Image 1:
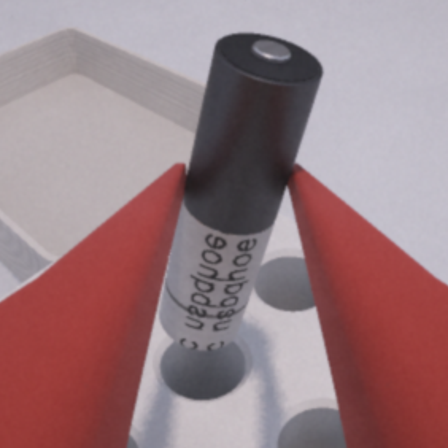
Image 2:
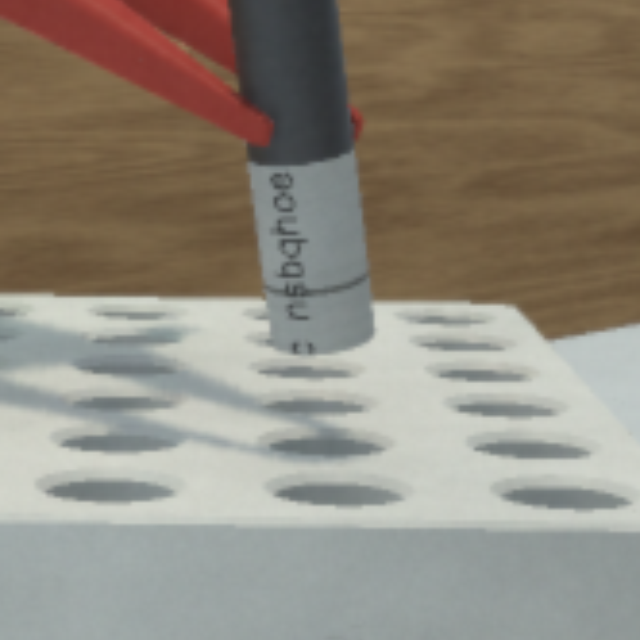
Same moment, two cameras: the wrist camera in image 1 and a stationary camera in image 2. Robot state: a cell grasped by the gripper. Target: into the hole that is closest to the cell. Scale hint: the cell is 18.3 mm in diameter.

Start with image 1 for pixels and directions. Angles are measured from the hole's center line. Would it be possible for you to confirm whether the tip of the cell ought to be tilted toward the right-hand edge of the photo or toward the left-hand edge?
It ought to be tilted toward the right-hand edge.

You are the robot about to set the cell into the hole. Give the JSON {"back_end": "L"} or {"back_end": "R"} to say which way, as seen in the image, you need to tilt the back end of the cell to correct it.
{"back_end": "L"}

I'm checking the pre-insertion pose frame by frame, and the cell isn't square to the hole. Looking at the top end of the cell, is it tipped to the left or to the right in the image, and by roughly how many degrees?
To the right, about 12°

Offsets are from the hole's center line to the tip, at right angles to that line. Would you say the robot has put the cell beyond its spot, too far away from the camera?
No

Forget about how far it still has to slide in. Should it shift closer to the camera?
No
